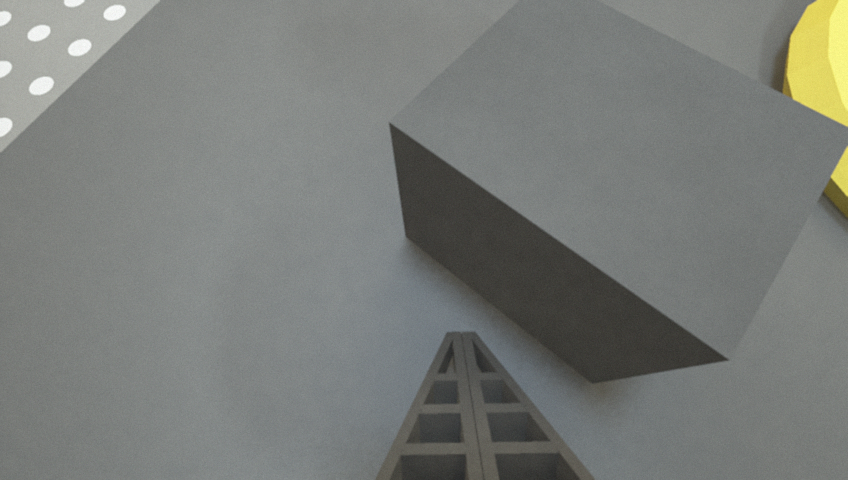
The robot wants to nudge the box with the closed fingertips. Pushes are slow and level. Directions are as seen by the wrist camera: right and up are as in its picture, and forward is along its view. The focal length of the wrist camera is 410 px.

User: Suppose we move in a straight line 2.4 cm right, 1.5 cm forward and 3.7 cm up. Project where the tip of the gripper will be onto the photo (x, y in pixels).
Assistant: [524, 224]

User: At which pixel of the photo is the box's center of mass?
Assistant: [571, 197]

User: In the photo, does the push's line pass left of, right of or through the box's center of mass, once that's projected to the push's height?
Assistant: Left of it

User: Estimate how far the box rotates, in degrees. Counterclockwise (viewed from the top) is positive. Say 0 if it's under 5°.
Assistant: -12
